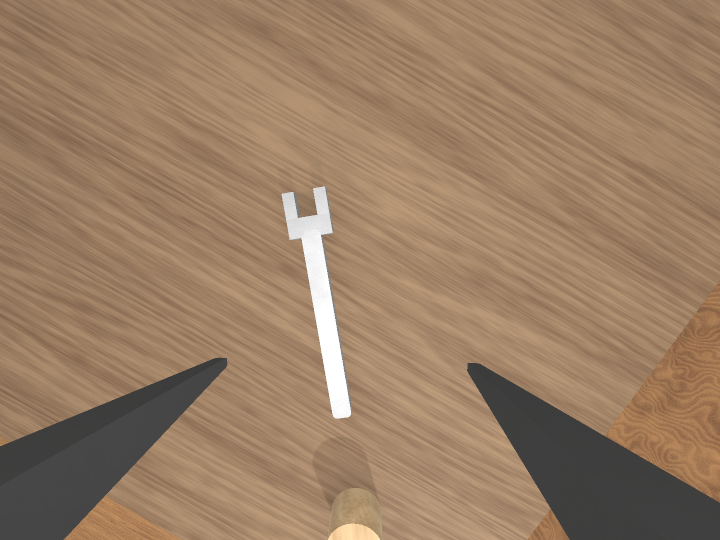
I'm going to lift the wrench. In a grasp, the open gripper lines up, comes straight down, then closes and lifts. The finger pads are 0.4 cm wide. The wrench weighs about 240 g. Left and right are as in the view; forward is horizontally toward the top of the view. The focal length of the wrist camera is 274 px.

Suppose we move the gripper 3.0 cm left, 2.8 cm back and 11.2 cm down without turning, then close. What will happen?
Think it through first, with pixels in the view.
Open fingertips: [263, 336] and [381, 338]
Their height above the table: 0.6 cm
Way in: clear.
The fingers overlap it by 0.4 cm from their tips.
Width at the pads: 1.6 cm
Once gripped, the pads press on it about 5° from head-on.
Weight: about 240 g
Center of mass: [322, 296], 3.5 cm horizontally from the middle of where it's gripped
The pads can hold that.
Answer: It's held firmly, and lifts cleanly.

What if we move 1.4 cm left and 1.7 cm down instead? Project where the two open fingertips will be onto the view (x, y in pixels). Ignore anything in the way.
[216, 346] and [423, 350]

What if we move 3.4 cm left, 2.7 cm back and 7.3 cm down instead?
[235, 354] and [377, 357]
